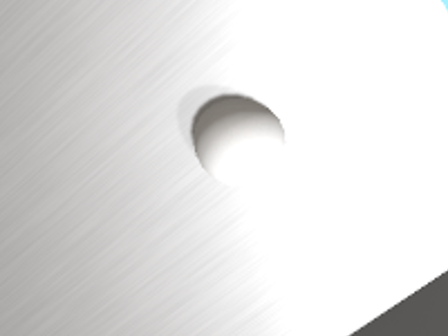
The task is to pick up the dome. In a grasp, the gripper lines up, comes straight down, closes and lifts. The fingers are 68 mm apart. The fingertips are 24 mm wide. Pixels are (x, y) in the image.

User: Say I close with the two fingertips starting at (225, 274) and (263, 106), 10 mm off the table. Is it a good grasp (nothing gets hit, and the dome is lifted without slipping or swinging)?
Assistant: No.
